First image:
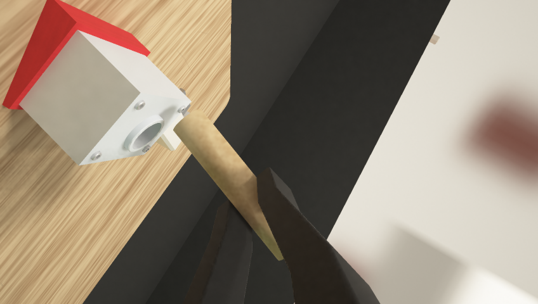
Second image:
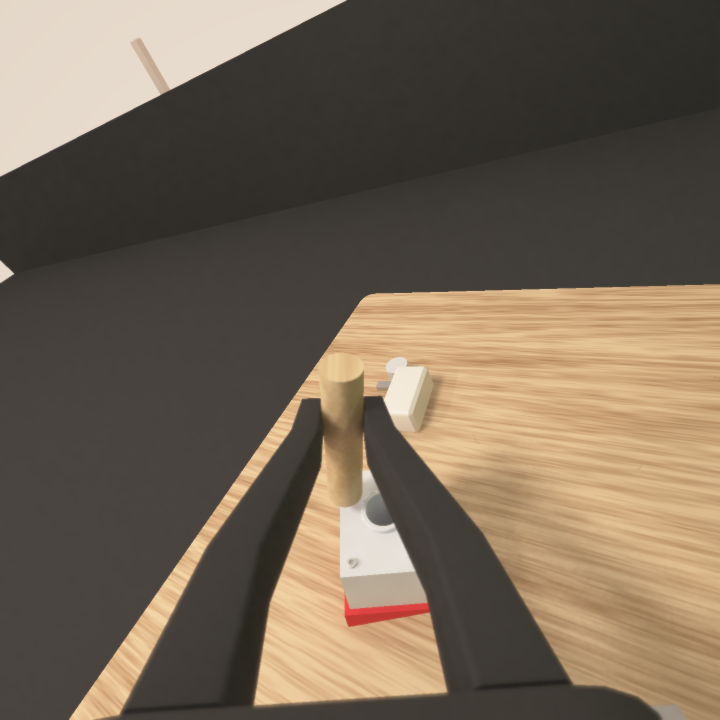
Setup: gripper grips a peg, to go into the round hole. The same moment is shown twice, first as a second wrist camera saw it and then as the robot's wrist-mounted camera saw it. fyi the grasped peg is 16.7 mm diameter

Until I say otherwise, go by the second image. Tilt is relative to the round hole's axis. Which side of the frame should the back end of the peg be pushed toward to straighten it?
Left
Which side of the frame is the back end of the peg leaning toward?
Right
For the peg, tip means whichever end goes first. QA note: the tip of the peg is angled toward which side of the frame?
Left
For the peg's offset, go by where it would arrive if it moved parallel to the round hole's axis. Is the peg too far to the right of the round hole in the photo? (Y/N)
N
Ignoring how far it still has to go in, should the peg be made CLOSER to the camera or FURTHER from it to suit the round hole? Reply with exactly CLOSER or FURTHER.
CLOSER
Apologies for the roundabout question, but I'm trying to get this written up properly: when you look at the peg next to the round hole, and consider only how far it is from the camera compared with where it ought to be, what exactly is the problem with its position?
It's too far from the camera
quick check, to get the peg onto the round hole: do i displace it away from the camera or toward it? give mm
toward the camera, 8.8 mm
